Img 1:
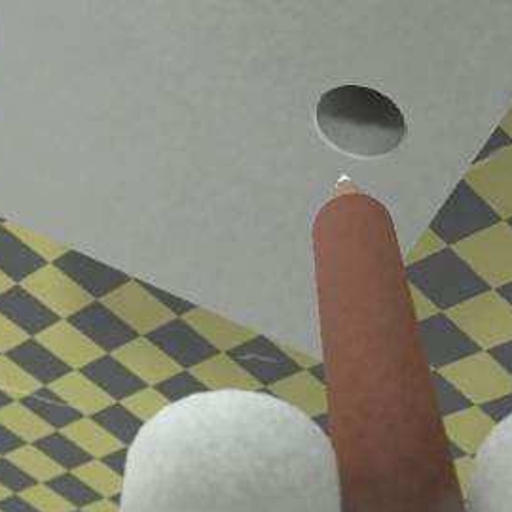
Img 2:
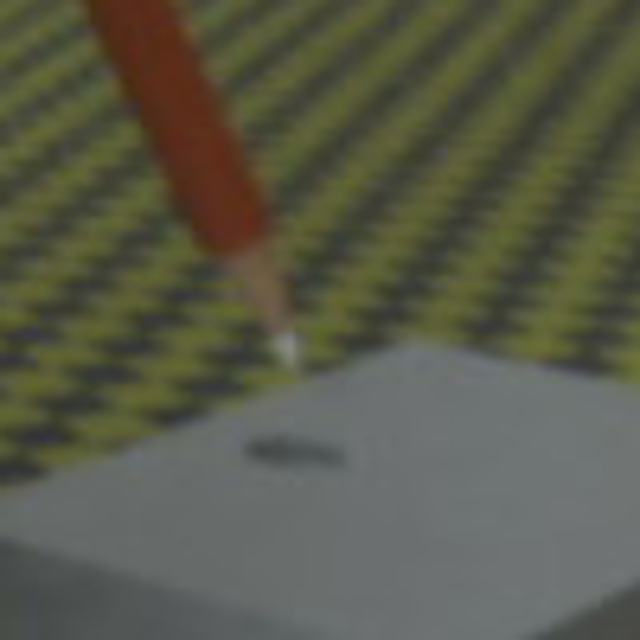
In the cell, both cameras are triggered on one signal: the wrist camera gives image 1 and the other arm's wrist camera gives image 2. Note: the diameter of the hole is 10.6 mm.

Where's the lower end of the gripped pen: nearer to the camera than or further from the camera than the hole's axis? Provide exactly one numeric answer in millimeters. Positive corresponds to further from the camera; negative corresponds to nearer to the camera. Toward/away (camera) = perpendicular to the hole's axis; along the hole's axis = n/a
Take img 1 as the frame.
-0.5

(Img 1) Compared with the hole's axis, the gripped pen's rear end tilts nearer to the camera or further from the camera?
nearer

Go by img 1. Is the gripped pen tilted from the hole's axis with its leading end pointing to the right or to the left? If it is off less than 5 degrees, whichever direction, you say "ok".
left

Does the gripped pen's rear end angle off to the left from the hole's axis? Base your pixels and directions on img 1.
no
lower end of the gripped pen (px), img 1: (343, 178)
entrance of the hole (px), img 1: (359, 123)
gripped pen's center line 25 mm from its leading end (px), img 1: (356, 251)
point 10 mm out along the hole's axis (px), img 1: (337, 183)
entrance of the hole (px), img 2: (298, 451)
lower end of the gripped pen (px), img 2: (296, 365)
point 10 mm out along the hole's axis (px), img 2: (303, 359)
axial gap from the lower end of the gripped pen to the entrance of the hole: 9.4 mm
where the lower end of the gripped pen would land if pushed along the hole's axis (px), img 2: (292, 451)
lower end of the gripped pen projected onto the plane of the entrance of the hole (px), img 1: (364, 122)
